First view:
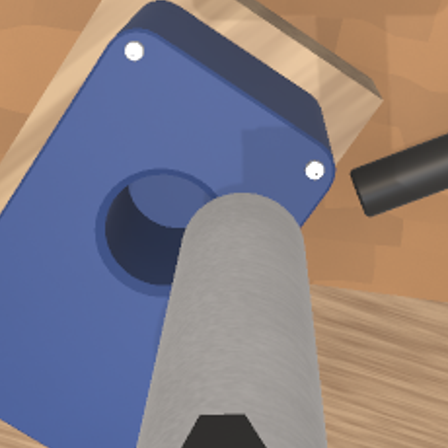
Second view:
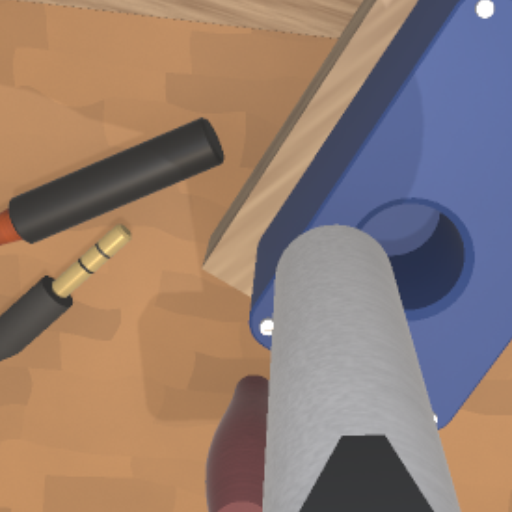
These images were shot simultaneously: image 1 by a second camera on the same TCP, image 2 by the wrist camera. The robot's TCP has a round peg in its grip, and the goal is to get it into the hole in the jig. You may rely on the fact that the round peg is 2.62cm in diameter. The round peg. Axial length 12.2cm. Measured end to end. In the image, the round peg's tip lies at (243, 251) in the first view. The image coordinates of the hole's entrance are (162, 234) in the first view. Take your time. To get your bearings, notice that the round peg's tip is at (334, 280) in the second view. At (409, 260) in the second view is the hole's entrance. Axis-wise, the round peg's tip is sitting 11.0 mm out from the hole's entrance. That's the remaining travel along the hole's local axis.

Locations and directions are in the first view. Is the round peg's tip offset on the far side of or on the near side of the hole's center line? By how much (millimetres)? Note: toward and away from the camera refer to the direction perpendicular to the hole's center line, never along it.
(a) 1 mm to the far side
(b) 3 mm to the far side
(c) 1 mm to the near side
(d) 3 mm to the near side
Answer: d
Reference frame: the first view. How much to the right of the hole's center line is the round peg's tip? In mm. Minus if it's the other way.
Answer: 18
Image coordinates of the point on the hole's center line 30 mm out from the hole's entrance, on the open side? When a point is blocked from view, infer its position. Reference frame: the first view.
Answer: (148, 287)
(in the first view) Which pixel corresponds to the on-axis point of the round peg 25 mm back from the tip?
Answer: (240, 299)
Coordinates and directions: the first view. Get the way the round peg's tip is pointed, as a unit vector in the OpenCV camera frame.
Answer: [0.05, -0.29, 0.96]
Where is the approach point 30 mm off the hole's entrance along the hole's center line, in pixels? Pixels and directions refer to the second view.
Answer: (426, 310)
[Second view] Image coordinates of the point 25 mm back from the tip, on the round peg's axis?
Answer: (339, 326)
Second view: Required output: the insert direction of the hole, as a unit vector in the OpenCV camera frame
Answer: [-0.06, -0.28, 0.96]
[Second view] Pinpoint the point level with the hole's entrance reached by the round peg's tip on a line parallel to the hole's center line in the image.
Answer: (332, 264)
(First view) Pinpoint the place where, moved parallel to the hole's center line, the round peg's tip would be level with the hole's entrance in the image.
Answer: (243, 233)
